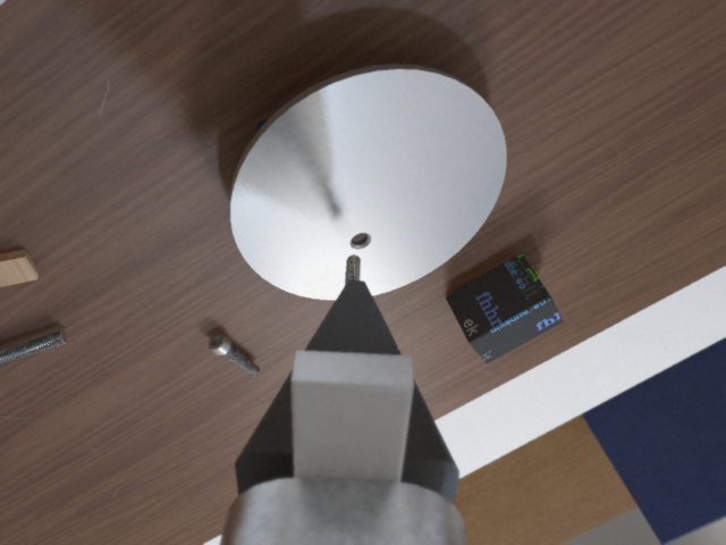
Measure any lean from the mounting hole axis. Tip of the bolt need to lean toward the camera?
Yes

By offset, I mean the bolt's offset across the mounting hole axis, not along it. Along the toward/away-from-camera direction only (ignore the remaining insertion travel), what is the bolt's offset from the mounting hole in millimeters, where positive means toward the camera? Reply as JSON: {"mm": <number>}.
{"mm": 1.8}

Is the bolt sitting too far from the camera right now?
No

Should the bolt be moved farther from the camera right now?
Yes

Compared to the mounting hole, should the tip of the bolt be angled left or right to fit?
Left.

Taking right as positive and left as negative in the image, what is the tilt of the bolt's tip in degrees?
13°

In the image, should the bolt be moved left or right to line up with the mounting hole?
Right

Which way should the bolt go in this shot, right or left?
It should go right.
